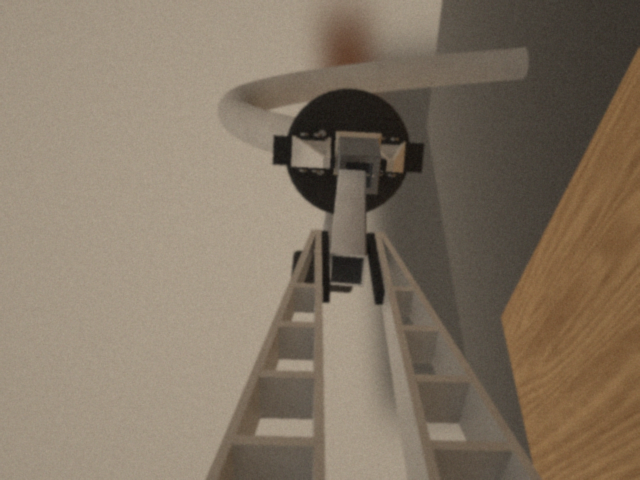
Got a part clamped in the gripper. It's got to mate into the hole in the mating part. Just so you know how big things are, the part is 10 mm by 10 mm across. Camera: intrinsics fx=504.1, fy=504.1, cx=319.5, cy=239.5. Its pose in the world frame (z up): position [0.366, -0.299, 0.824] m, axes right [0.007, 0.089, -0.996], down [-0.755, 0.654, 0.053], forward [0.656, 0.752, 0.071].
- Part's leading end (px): x=351, y=182
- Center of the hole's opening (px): x=358, y=175
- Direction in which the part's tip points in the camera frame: [0.07, -0.48, 0.88]
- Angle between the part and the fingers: 5.4 degrees
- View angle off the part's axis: 21.9 degrees
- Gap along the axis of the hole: 7.6 mm
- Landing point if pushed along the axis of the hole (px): x=351, y=174
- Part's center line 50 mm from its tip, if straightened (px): x=354, y=251

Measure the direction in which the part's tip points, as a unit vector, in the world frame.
[0.93, 0.36, -0.04]

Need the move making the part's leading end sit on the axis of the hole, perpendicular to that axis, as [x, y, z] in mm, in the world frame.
[-0.1, 0.3, -3.0]

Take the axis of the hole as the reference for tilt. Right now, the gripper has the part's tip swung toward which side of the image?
Right

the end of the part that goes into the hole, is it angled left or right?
right

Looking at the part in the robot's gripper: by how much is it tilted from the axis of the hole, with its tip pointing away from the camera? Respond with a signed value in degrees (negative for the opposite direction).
+1.8

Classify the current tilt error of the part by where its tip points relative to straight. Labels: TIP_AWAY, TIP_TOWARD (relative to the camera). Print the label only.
TIP_AWAY

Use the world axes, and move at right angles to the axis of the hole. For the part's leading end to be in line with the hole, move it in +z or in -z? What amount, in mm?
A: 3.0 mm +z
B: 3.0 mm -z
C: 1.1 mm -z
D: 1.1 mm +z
B
